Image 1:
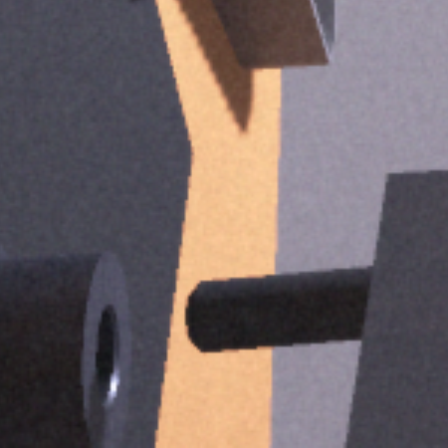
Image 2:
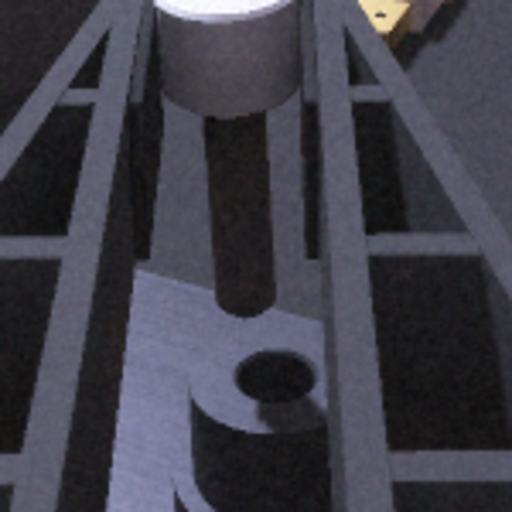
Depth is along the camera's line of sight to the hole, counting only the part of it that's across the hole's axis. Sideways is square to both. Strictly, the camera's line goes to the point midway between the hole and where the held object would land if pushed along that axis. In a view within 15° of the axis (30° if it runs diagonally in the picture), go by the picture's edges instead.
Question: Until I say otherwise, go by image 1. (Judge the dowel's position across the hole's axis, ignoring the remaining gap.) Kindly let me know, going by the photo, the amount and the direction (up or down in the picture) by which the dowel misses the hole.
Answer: Up, 2.6 mm
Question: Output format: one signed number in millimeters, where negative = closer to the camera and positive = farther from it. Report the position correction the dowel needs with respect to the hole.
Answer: 1.0
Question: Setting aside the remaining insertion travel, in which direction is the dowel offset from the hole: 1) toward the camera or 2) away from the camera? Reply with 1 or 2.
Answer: 1
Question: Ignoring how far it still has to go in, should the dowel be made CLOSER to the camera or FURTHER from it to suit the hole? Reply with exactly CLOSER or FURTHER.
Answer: FURTHER
